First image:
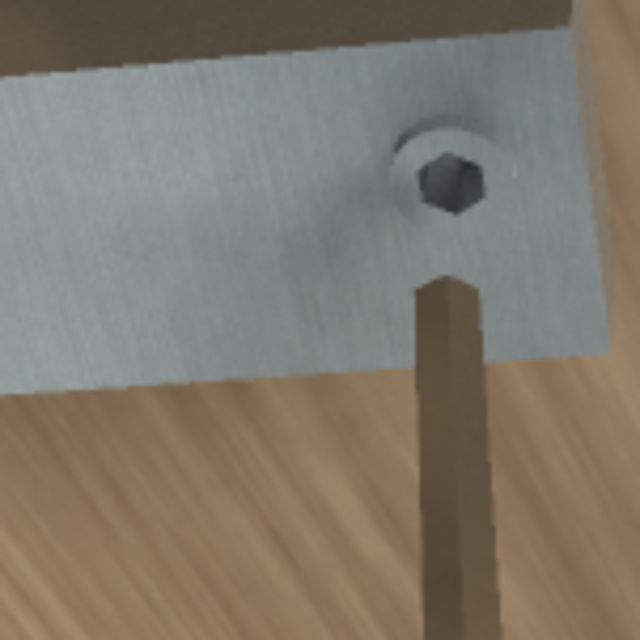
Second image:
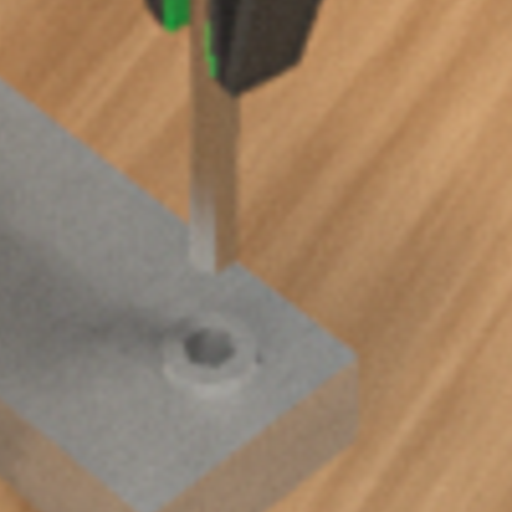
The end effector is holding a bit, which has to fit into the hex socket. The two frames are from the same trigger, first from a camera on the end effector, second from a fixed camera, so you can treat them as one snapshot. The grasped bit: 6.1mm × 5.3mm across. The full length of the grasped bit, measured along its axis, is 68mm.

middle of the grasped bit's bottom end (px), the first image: x=446, y=301
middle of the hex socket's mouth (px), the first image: x=451, y=184
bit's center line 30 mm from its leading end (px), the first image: x=458, y=561
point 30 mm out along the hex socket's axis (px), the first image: x=419, y=389
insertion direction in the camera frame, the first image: [0.07, -0.62, 0.78]
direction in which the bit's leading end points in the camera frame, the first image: [-0.05, -0.67, 0.74]
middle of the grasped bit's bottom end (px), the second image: x=212, y=254
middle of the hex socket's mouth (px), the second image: x=209, y=347
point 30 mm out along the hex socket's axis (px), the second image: x=206, y=178
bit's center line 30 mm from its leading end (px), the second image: x=214, y=103
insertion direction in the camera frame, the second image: [-0.01, 0.69, 0.72]
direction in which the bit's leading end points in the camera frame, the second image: [-0.03, 0.59, 0.80]
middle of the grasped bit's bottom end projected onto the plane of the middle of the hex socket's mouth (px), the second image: x=214, y=353
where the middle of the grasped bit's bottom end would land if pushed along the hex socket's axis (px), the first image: x=463, y=185
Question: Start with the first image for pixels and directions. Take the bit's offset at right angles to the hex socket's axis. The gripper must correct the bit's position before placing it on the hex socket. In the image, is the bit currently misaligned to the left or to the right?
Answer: To the right
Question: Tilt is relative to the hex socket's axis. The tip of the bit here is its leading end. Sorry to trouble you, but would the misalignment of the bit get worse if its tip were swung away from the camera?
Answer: No
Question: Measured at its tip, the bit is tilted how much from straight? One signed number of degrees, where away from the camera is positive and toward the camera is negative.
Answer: -3°
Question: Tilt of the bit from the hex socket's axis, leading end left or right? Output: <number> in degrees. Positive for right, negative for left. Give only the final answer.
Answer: -7
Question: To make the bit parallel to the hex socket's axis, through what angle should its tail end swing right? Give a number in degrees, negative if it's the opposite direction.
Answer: -7
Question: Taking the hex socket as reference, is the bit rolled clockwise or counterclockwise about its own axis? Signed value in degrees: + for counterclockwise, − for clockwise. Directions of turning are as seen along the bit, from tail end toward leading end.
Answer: -9
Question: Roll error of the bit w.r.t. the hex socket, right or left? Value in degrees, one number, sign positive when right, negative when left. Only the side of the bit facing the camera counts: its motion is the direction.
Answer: 9
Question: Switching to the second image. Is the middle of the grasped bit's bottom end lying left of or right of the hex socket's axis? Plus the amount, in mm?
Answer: right, 0.6 mm
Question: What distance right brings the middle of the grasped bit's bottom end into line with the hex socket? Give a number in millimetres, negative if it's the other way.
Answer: -0.6
